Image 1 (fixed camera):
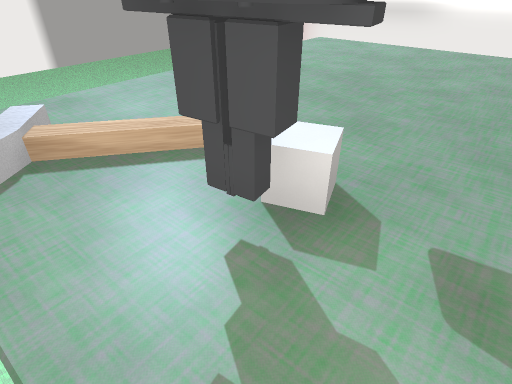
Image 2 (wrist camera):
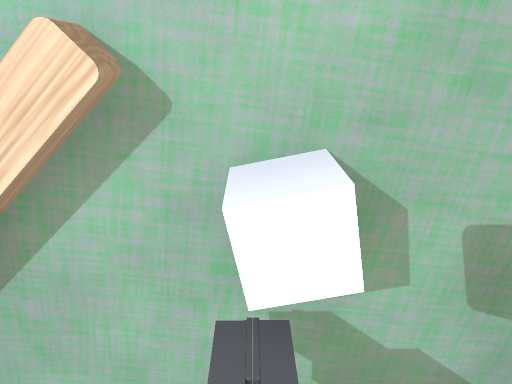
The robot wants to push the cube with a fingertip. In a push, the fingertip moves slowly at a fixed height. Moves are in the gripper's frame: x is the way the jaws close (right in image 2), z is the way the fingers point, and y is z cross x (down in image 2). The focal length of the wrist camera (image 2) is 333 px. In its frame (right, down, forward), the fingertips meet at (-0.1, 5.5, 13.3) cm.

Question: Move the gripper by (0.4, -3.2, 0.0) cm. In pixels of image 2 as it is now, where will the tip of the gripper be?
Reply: (262, 263)

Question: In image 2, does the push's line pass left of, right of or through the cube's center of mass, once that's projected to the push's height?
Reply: Left of it

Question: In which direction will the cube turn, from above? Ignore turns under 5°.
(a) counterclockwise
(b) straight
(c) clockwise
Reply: c
